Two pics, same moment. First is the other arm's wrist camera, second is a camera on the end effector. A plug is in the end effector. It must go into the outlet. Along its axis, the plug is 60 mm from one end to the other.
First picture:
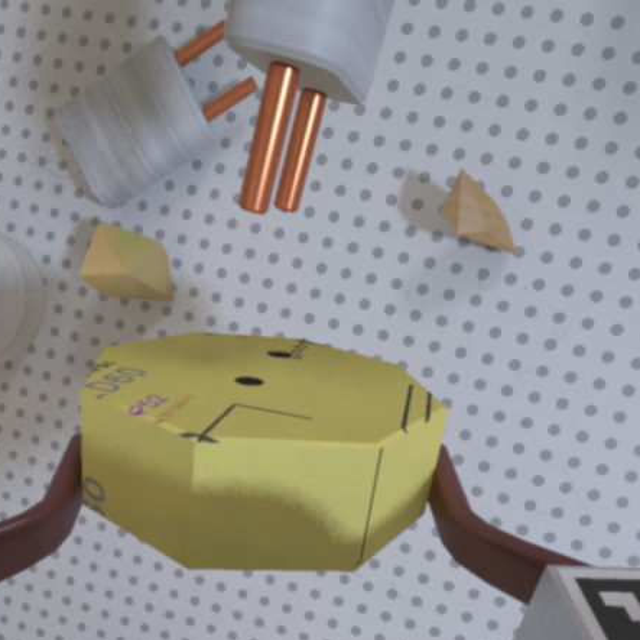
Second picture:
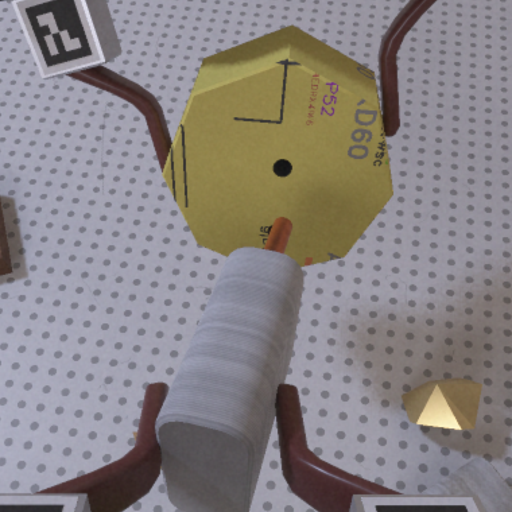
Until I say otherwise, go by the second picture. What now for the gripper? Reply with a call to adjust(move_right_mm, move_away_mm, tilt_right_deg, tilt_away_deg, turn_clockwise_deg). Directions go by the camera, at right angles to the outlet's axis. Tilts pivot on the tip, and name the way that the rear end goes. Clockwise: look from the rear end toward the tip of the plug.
adjust(-1.3, 1.5, 9, 0, 0)
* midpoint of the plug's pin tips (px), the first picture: (270, 210)
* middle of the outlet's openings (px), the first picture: (265, 366)
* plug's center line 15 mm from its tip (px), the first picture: (296, 103)
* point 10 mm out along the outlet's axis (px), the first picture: (271, 309)
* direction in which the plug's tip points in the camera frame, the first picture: [-0.24, 0.88, 0.42]
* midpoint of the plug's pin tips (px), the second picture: (279, 258)
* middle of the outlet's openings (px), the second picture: (279, 201)
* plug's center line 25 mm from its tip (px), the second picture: (253, 333)
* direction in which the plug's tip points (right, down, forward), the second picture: [0.25, -0.76, 0.60]
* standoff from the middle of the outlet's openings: 25 mm
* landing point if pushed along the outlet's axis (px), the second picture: (284, 196)
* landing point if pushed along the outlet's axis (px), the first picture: (255, 367)

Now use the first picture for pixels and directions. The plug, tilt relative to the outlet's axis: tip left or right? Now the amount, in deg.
9° left

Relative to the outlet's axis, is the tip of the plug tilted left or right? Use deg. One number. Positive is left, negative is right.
9

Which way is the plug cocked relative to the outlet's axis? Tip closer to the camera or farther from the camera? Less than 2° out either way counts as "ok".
farther

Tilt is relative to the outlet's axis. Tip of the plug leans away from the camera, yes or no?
Yes
